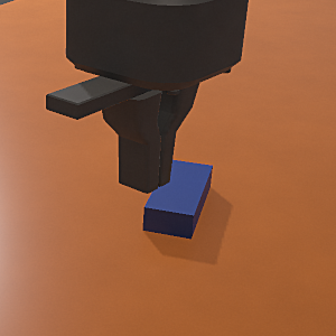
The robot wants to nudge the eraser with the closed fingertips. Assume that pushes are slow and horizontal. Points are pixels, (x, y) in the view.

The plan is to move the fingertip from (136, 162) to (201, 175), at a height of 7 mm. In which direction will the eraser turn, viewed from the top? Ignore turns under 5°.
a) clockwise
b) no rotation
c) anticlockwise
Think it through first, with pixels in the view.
In the view, it goes mostly right.
The center of mass is at (179, 196).
The push's line passes above the center of mass.
Pushing right, above the center of mass, turns it clockwise.
Answer: a
